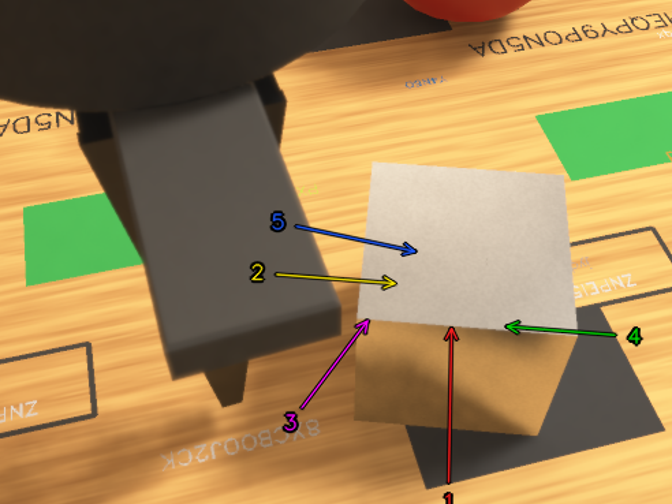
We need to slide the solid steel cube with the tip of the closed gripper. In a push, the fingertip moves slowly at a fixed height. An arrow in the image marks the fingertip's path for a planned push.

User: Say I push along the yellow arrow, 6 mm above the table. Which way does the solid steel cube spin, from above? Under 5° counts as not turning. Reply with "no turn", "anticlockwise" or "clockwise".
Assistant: clockwise
